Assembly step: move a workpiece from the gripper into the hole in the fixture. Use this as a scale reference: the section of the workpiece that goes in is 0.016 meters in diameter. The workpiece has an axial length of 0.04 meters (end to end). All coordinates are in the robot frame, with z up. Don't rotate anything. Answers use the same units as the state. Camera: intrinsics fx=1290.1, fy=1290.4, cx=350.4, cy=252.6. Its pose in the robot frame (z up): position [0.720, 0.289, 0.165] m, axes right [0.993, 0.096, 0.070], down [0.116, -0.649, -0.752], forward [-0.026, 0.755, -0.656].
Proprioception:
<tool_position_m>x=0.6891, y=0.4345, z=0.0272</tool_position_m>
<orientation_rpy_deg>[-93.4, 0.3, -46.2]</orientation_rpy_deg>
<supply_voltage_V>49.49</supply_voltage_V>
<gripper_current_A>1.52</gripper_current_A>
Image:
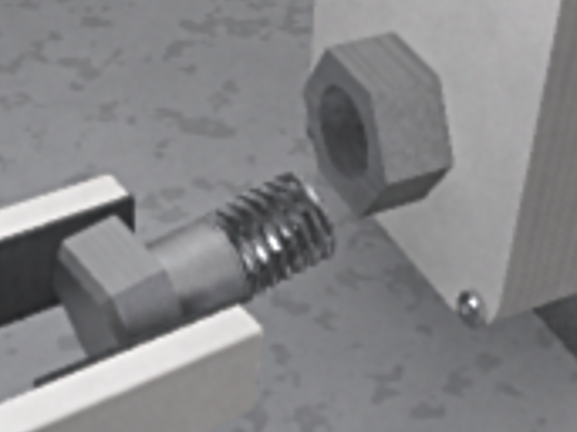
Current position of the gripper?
x=0.6891, y=0.4345, z=0.0272
